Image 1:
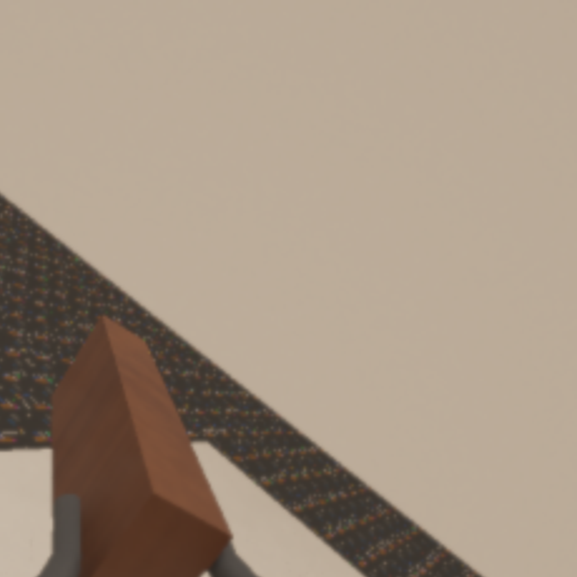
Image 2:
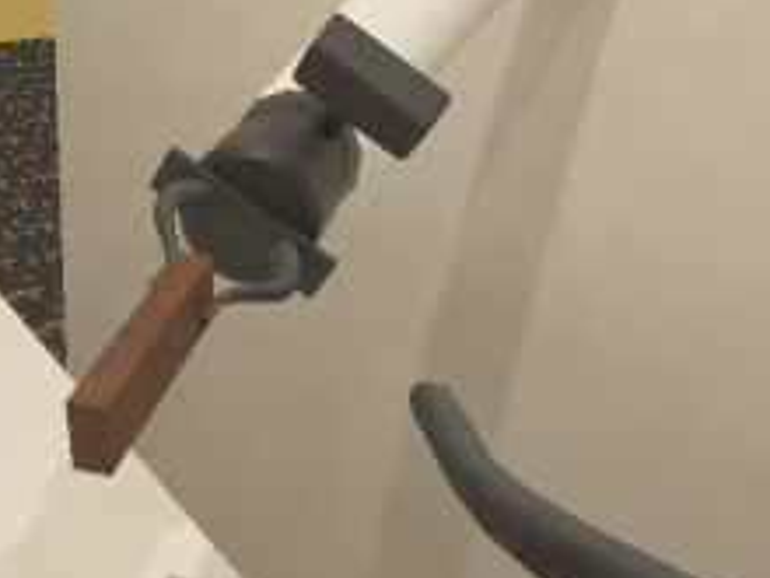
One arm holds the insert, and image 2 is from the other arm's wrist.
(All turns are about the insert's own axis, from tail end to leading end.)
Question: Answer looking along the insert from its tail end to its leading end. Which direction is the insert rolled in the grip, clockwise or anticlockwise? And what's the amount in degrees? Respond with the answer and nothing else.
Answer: 30.6° clockwise
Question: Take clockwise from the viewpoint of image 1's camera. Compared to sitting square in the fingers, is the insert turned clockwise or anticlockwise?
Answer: Clockwise
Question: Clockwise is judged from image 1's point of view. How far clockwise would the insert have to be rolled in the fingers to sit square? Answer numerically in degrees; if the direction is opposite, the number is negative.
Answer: -30.6
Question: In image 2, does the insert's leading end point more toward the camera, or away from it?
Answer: Toward
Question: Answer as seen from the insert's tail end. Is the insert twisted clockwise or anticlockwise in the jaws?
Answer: Clockwise
